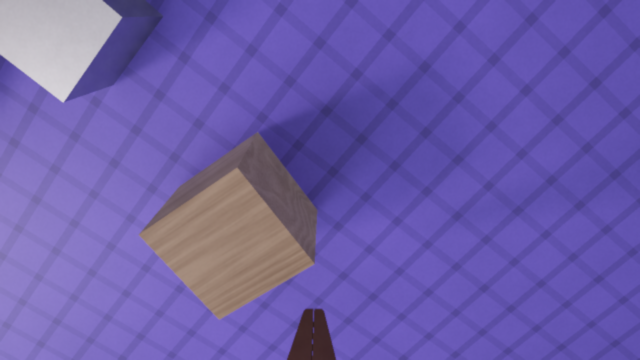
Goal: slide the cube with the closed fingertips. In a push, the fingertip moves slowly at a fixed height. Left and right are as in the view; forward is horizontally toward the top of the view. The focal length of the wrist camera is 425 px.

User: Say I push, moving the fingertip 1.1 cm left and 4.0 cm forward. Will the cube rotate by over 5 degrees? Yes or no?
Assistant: Yes

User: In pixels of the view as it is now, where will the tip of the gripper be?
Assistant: [273, 199]

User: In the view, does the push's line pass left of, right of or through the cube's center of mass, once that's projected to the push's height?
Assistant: Right of it

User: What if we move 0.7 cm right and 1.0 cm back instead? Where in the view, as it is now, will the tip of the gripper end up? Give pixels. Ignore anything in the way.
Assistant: [335, 337]

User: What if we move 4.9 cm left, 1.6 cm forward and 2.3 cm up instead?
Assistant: [121, 319]
